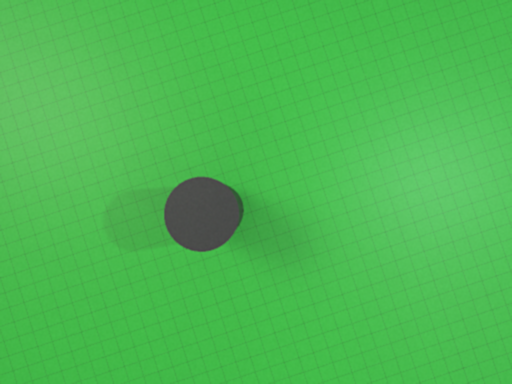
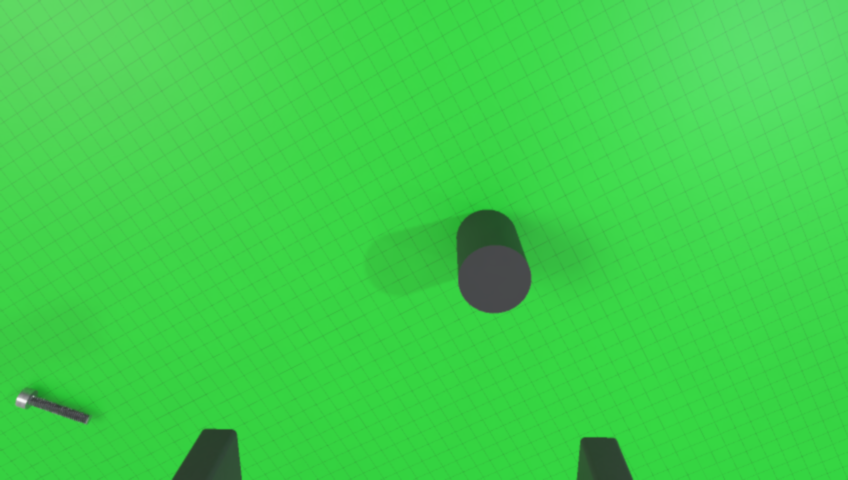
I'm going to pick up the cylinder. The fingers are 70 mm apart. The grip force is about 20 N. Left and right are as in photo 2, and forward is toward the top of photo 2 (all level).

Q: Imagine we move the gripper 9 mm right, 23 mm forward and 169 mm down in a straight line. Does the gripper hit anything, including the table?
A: No
